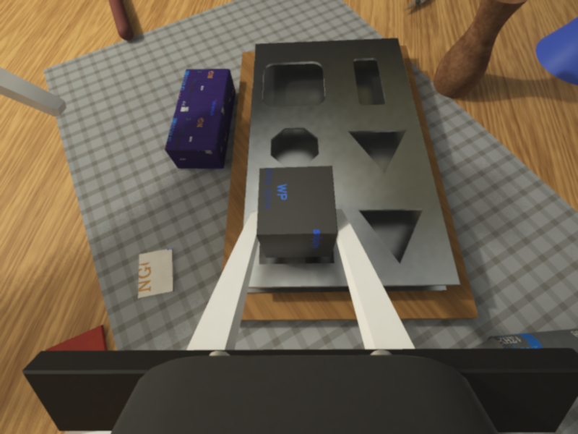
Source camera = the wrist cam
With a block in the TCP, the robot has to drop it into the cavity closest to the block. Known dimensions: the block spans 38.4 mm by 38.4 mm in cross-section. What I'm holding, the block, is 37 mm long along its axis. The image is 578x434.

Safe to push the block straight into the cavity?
Yes. It's lined up and straight, so slide it straight in.
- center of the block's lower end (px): (297, 227)
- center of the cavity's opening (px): (295, 228)
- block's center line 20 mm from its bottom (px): (297, 213)
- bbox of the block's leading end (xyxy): [265, 198, 331, 258]
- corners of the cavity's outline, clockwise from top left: (261, 197), (329, 196), (334, 263), (258, 264)
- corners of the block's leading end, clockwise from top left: (267, 200), (327, 198), (331, 256), (265, 258)
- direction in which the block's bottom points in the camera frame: [0.05, 0.42, 0.91]
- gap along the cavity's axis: 5.0 mm
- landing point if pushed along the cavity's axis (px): (297, 230)
